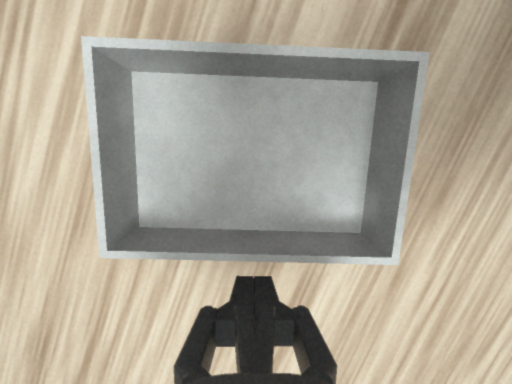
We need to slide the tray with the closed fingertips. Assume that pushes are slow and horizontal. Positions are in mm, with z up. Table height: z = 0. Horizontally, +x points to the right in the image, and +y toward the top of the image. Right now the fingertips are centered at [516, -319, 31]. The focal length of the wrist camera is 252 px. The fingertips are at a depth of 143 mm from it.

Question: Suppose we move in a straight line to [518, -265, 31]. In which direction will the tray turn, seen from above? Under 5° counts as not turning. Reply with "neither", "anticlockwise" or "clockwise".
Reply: neither
